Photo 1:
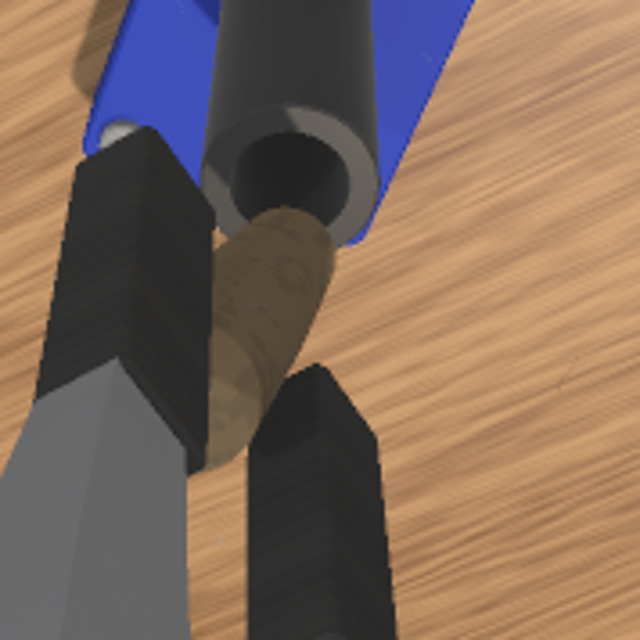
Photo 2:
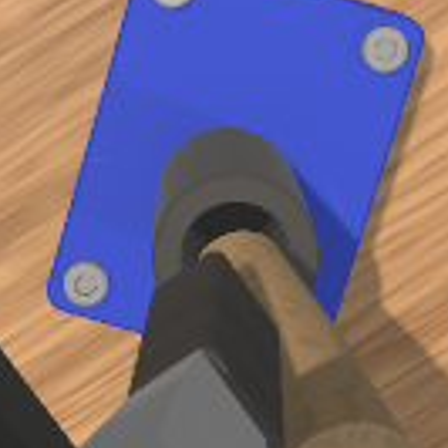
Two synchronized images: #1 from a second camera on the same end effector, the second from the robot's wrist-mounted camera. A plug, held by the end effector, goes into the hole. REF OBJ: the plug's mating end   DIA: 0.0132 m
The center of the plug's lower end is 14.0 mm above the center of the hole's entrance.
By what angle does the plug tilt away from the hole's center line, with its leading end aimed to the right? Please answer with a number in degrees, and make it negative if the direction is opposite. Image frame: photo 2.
-12

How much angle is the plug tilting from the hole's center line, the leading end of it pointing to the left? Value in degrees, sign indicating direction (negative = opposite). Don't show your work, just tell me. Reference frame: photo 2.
+12

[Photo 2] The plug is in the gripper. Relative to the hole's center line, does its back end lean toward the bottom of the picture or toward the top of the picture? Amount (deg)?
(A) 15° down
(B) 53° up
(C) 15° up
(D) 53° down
A

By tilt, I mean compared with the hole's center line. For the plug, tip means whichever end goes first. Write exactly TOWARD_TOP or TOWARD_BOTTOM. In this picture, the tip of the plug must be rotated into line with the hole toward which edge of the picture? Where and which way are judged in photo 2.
TOWARD_BOTTOM
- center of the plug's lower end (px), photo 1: [286, 256]
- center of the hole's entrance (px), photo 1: [289, 185]
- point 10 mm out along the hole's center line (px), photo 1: [288, 230]
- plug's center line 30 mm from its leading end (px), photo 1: [221, 342]
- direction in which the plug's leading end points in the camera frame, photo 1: [0.23, -0.18, 0.96]
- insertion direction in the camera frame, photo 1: [0.04, -0.45, 0.89]
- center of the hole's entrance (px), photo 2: [236, 257]
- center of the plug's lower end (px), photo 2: [239, 273]
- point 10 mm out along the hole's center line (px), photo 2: [238, 273]
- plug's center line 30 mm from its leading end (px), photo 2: [307, 407]
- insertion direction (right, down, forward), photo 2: [-0.04, -0.22, 0.98]
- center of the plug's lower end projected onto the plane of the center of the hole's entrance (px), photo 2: [235, 251]
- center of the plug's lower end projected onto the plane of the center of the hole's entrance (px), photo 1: [289, 191]

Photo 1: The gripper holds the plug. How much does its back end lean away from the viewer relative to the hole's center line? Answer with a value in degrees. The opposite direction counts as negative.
-16

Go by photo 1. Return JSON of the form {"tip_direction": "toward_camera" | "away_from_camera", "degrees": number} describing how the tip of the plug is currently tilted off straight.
{"tip_direction": "away_from_camera", "degrees": 16}
